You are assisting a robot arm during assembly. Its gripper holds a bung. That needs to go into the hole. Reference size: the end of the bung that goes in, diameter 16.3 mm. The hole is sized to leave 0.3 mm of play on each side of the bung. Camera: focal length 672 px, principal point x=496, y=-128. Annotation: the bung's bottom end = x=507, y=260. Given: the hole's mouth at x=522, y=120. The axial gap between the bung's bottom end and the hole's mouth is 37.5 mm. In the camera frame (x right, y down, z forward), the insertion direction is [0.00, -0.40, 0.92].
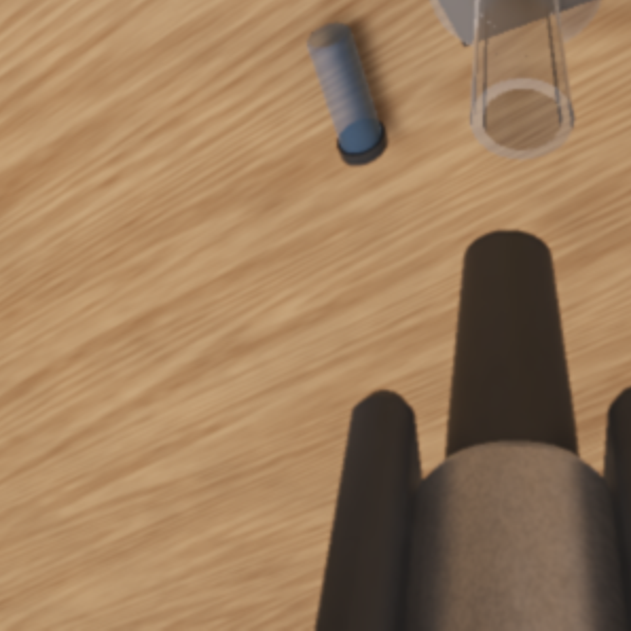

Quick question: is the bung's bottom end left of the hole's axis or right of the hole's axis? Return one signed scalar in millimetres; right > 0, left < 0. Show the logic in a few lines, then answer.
Leading end at x=507, y=260, hole at x=522, y=120
Gap along the axis ≈ 37.5 mm
Pushed straight in, it lands at x=505, y=94
Its miss has a component of 16.1 px left
Scale that way ≈ 4.75 px/mm
Offset = 16.1 / 4.75 = 3.4 mm
Answer: -3.4
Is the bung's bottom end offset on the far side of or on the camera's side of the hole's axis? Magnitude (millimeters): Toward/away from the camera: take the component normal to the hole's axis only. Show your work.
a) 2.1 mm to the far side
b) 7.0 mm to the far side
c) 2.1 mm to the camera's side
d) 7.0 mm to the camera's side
Leading end at x=507, y=260, hole at x=522, y=120
Gap along the axis ≈ 37.5 mm
Pushed straight in, it lands at x=505, y=94
Its miss has a component of 26.1 px towards the camera
Scale that way ≈ 3.71 px/mm
Offset = 26.1 / 3.71 = 7.0 mm
Answer: d
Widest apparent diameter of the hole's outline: 80 px
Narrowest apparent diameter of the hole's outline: 61 px
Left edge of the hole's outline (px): x=482, y=121
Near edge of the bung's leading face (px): x=506, y=229
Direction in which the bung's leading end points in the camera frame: [0.00, -0.40, 0.92]
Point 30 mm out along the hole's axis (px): x=528, y=248
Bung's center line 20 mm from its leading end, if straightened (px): x=510, y=403
